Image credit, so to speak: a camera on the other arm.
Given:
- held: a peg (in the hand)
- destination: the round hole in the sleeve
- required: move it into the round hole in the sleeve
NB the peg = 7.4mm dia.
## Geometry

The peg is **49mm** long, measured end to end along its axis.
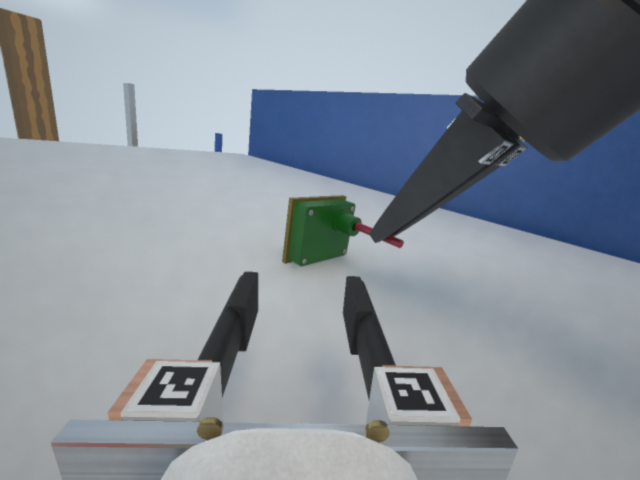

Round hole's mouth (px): (355, 227)
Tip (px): (357, 226)
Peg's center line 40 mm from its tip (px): (392, 240)
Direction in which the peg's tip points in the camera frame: [-0.67, -0.34, 0.66]
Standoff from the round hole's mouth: 3.1 mm
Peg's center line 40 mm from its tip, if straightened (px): (393, 240)
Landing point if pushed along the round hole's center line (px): (355, 225)
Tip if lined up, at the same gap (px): (357, 228)
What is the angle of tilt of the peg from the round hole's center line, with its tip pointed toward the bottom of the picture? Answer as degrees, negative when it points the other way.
0
